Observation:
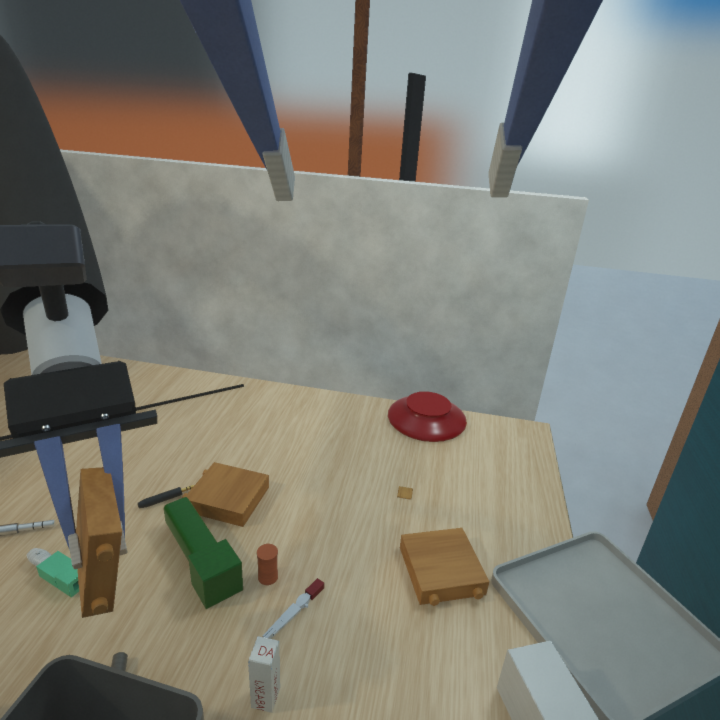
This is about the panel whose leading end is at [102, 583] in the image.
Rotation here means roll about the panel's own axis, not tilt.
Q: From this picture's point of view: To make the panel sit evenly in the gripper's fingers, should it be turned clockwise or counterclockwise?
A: counterclockwise
